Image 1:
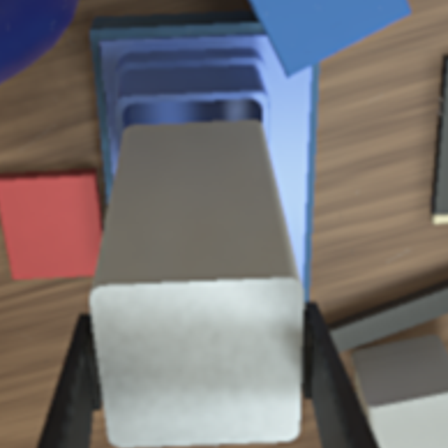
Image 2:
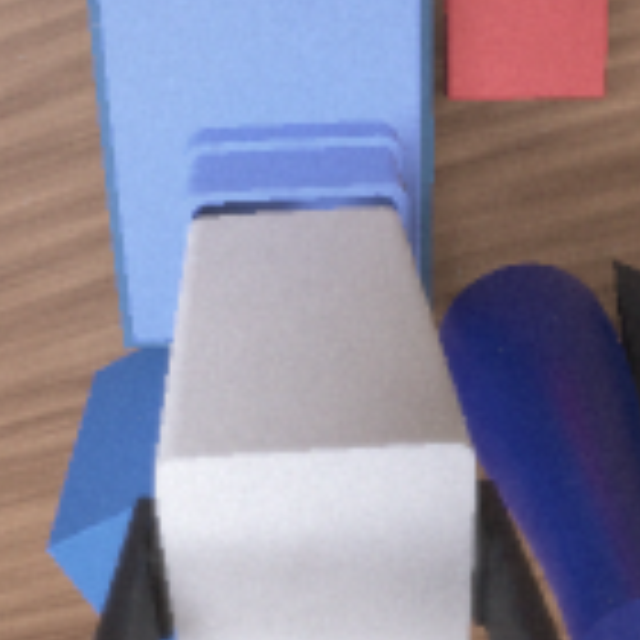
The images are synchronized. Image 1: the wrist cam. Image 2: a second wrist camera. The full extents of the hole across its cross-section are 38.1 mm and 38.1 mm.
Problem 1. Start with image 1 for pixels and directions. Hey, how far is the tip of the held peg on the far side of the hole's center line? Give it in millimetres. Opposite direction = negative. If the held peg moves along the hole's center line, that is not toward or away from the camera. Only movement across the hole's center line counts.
1.8
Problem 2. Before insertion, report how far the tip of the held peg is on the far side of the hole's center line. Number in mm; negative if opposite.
1.8
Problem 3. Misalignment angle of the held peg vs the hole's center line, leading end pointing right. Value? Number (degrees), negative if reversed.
1
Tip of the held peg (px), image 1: [196, 188]
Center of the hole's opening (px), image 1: [195, 167]
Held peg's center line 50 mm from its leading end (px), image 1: [198, 283]
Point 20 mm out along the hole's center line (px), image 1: [196, 197]
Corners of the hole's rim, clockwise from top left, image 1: [121, 103], [263, 97], [262, 224], [132, 230]
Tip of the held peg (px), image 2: [299, 308]
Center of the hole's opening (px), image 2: [298, 294]
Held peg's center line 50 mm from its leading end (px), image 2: [310, 451]
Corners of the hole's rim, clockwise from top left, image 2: [189, 204], [399, 194], [400, 379], [205, 388]
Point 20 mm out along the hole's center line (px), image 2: [300, 340]
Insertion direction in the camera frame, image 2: [-0.03, -0.52, 0.85]
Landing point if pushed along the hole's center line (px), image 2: [298, 285]
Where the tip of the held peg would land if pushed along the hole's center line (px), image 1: [195, 173]
